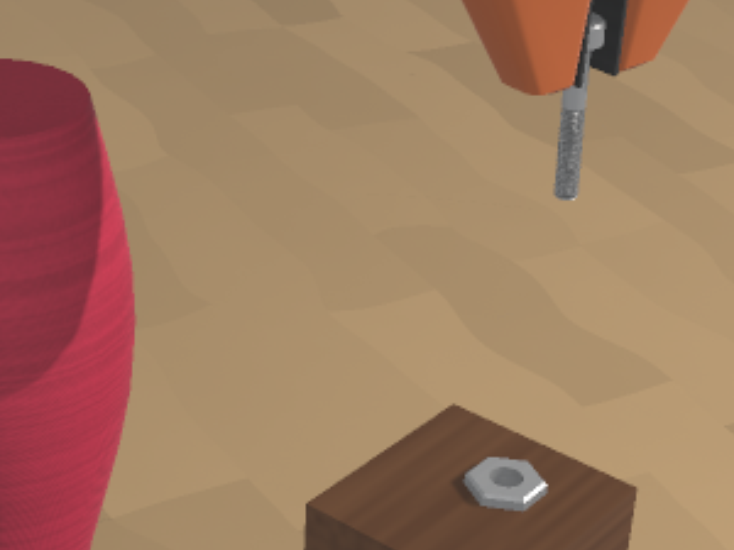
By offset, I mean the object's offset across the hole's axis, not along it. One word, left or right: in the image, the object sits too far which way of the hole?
right
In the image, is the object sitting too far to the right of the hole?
Yes
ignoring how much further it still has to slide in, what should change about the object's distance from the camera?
make it closer
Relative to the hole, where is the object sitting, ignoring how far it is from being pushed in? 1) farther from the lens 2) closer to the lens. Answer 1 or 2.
1
